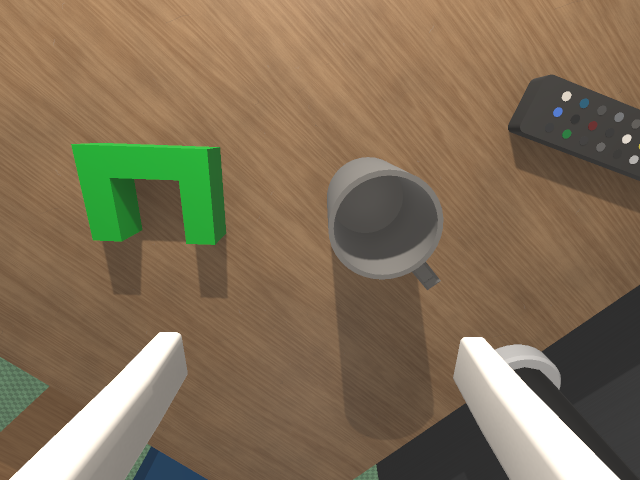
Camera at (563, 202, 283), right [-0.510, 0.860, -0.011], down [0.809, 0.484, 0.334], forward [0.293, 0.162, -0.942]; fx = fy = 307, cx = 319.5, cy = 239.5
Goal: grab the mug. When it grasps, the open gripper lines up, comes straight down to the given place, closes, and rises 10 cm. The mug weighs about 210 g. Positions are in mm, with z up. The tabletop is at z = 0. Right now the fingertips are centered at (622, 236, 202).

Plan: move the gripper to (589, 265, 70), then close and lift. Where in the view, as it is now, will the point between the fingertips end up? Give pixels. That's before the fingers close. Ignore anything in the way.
(381, 212)

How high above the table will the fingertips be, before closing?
70 mm

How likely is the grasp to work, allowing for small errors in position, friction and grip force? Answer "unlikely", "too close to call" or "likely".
likely
